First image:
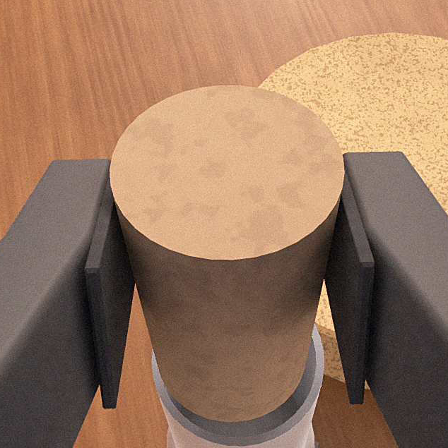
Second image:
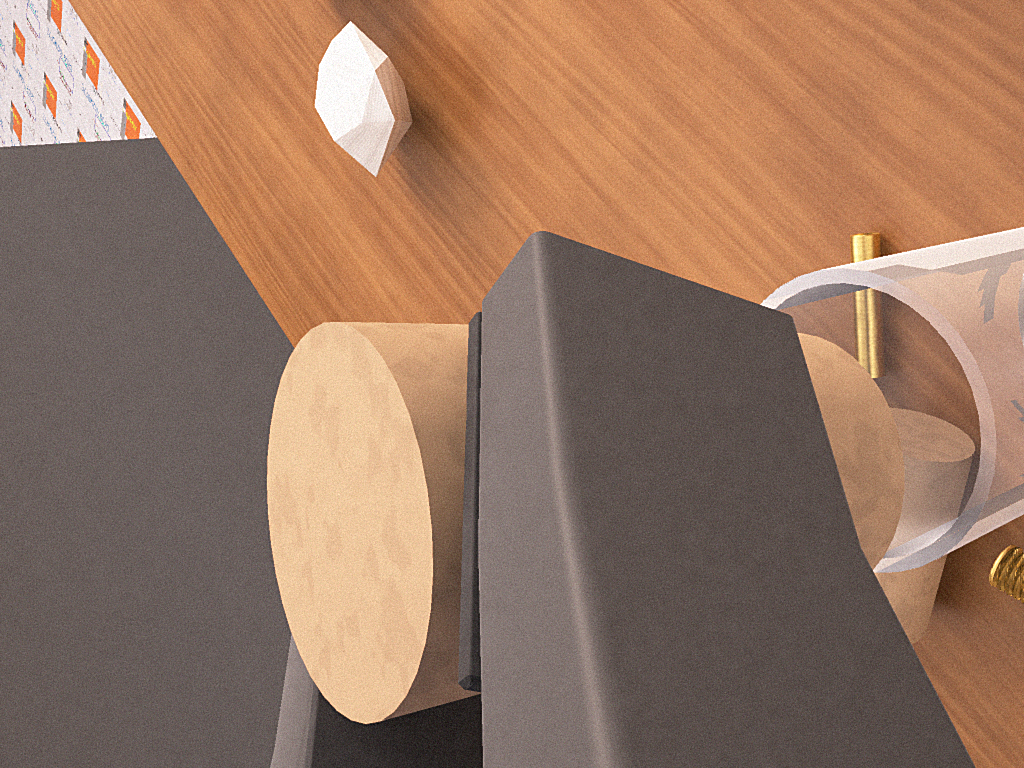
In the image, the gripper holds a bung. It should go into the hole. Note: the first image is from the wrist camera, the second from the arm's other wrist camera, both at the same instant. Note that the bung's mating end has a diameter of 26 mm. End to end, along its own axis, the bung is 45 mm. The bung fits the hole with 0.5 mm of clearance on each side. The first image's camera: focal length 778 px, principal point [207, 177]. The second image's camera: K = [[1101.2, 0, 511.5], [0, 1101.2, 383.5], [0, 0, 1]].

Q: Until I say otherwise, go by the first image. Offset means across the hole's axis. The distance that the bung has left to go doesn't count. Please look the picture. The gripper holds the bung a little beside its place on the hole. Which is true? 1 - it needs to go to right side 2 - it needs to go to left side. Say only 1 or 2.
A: 1
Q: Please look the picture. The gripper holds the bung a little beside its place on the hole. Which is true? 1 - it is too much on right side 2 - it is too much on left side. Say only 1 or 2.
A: 2
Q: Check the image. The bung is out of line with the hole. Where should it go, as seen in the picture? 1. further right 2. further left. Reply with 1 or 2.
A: 1
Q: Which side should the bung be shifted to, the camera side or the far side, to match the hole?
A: The far side, 1.8 mm.
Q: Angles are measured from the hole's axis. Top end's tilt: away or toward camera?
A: away
